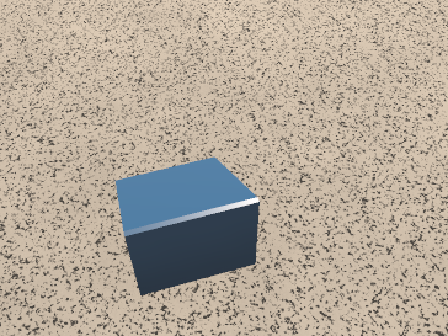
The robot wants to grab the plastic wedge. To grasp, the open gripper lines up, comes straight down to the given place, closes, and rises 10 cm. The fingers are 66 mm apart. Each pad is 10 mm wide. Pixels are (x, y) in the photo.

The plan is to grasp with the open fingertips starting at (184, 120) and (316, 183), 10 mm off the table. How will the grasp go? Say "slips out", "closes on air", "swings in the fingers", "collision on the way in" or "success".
closes on air
